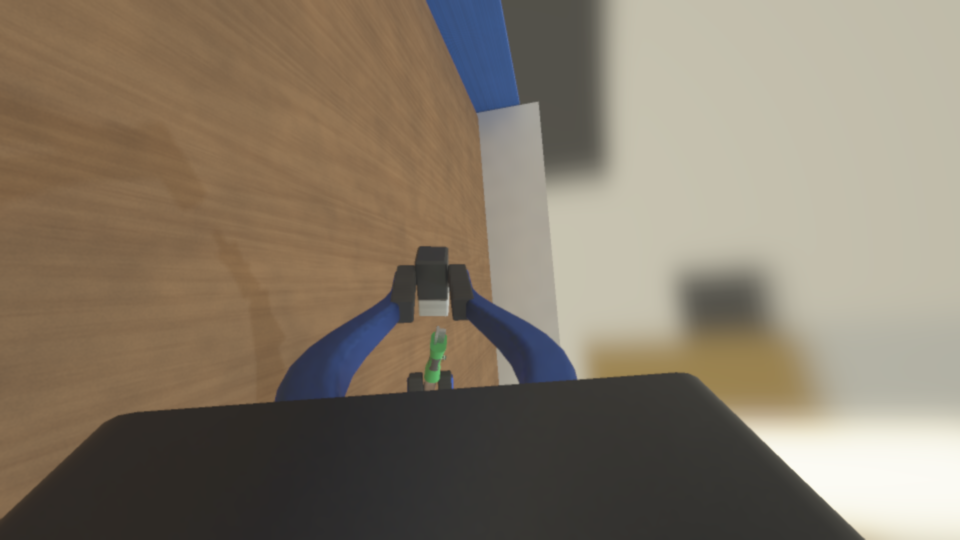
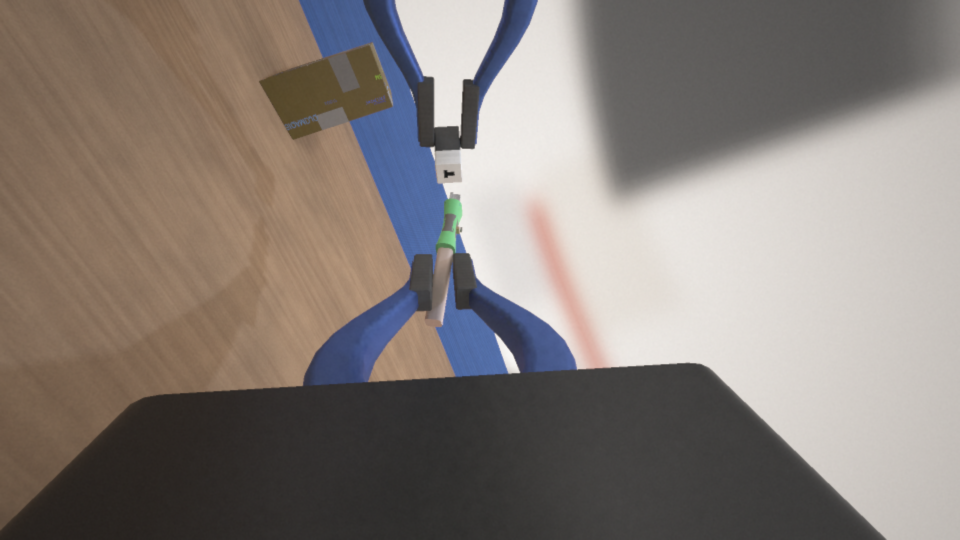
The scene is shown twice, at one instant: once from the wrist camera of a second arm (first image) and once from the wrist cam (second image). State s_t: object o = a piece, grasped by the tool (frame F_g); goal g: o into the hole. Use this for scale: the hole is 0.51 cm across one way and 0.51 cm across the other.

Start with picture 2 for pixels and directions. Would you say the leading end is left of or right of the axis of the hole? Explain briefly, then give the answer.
Leading end at (455, 195), hole at (449, 173)
Gap along the axis ≈ 14.7 mm
Pushed straight in, it lands at (454, 173)
Its miss has a component of 5.3 px right
Scale that way ≈ 2.04 px/mm
Offset = 5.3 / 2.04 = 2.6 mm
=> Right
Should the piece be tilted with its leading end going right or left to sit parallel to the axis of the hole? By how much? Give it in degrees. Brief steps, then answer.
Leading end at (455, 195)
50 mm back along its center line: (439, 289)
If it were straight, that would be at (461, 289)
The difference has a component of 21.9 px left
At about 2.55 px/mm, that's 21.9 / 2.55 = 8.6 mm
Its tail end leans asin(8.6 / 50) = 10° that way, so its leading end points right
=> Left, 10°
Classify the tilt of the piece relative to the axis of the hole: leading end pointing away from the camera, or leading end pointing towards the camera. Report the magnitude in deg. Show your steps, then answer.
If it were straight, the piece would be seen about 46° from end-on
It's seen about 47° from end-on
Its tail end leans 47 - 46 = 1° away from the camera, so its leading end points towards the camera
=> Towards, 1°
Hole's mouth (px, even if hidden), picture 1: (434, 306)
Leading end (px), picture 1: (441, 329)
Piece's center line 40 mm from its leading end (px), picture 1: (430, 380)
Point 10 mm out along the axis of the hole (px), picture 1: (435, 322)
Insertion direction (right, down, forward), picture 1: [0.04, -0.81, -0.59]
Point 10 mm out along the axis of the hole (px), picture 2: (449, 188)
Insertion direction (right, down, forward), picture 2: [-0.08, -0.85, 0.52]
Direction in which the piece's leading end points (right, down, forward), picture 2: [0.09, -0.85, 0.52]
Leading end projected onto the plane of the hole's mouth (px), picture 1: (440, 307)
